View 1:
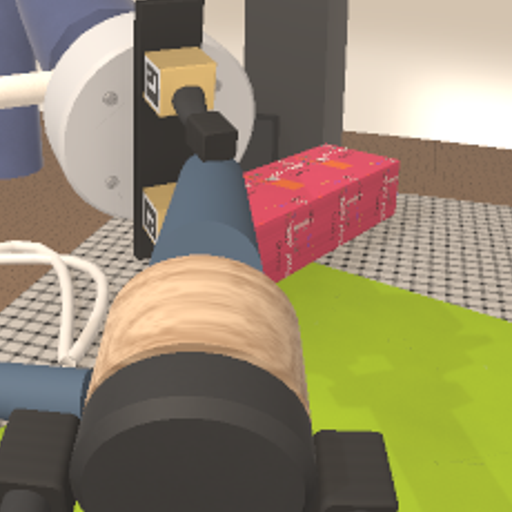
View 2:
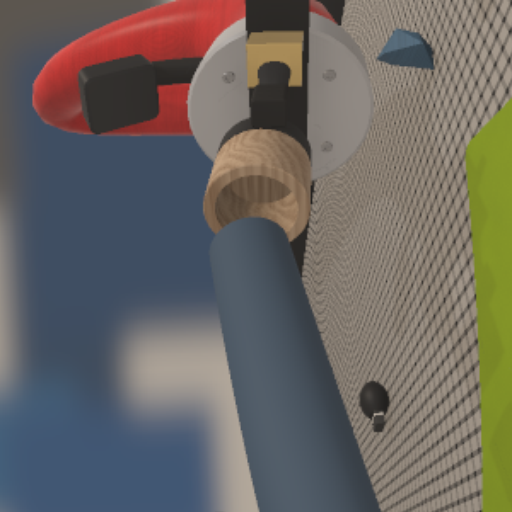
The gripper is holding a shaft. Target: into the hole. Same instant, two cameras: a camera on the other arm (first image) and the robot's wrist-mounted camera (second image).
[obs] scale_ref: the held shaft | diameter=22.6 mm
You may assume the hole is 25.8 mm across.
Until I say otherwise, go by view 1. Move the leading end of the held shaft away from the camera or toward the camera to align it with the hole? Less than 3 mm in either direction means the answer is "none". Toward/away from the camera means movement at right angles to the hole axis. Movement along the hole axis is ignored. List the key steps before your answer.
View 1: tip at [205, 277], hole at [202, 338]
View 2: tip at [249, 249], hole at [256, 210]
Let g be the gap along the axis, d the offset away from view 1's camera, and s the offset to the right in view 1
s ≈ -0.2 mm
In view 1 it looks 11.9 mm out along the axis: 0.59 g - 0.81 d = 11.9
In view 2 it looks -0.4 mm across the axis (right is positive): 0.98 d + 0.18 s = -0.4
Solving: g = 19.7 mm, d = -0.4 mm
Final answer: none
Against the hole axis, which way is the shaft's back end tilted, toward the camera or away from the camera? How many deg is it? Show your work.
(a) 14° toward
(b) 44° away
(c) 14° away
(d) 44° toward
Tip at [205, 277]
50 mm back along its center line: [209, 220]
If it were straight, that would be at [212, 177]
The difference has a component of 40.8 px away from the camera
At about 3.5 px/mm, that's 40.8 / 3.5 = 11.7 mm
Its back end leans asin(11.7 / 50) = 14° that way, so its tip points toward the camera
Final answer: c
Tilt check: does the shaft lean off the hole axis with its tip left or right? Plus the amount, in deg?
0°
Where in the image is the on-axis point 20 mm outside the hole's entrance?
[206, 278]
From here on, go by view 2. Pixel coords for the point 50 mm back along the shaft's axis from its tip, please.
[285, 389]
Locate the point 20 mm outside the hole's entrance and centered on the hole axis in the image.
[250, 251]
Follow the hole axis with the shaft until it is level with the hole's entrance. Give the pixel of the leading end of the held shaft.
[255, 209]
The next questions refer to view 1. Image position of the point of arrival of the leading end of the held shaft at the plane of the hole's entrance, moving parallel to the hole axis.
[201, 337]
